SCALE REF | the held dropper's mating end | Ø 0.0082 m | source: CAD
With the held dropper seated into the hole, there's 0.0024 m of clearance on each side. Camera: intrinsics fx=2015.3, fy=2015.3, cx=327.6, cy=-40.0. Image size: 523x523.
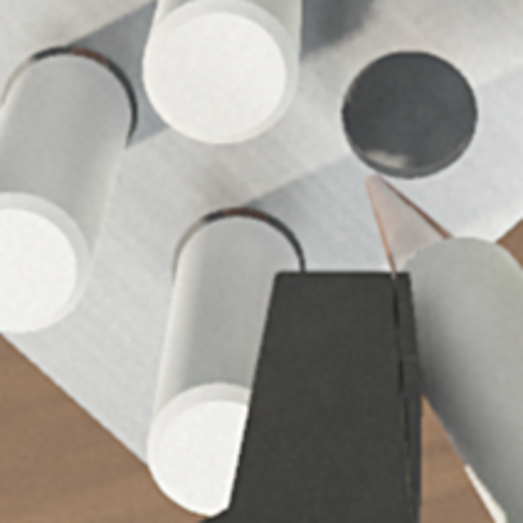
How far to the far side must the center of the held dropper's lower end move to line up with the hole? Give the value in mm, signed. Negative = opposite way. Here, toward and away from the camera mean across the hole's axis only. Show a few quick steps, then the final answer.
Leading end at [373, 182], hole at [409, 115]
Gap along the axis ≈ 9.1 mm
Pushed straight in, it lands at [371, 145]
Its miss has a component of 27.2 px to the far side
Scale that way ≈ 9.9 px/mm
Offset = 27.2 / 9.9 = 2.7 mm
Final answer: -2.7

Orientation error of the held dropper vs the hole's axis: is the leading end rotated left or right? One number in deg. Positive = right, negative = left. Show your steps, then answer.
Leading end at [373, 182]
30 mm back along its center line: [477, 337]
If it were straight, that would be at [382, 330]
The difference has a component of 94.4 px right
At about 13.04 px/mm, that's 94.4 / 13.04 = 7.2 mm
Its tail end leans asin(7.2 / 30) = 14° that way, so its leading end points left
Final answer: -14

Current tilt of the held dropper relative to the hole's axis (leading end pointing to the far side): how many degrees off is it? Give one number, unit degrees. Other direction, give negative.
-3

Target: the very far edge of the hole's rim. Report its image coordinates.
[414, 179]

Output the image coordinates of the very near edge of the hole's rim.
[404, 50]

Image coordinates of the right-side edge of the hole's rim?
[478, 109]

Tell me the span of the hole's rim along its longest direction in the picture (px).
138 px

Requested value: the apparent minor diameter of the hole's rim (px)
129 px

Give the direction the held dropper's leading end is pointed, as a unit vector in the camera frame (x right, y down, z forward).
[-0.25, -0.30, 0.92]

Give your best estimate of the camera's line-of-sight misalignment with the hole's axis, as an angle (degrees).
20 deg
